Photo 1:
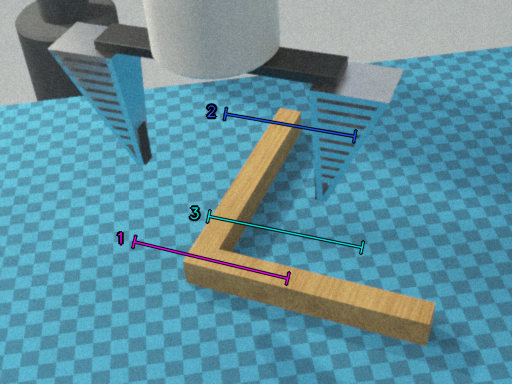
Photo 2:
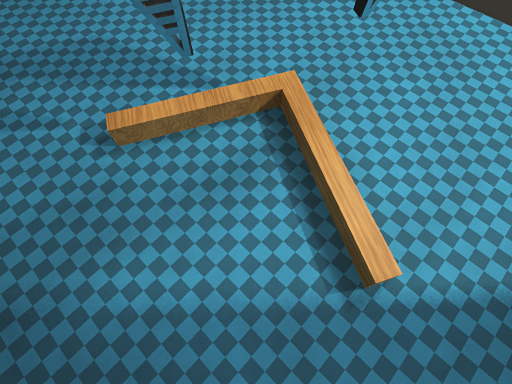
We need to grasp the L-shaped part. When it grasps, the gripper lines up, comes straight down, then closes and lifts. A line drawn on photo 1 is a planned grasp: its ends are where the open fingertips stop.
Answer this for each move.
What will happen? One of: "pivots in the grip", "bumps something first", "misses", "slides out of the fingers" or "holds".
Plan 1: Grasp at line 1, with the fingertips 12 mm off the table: bumps something first
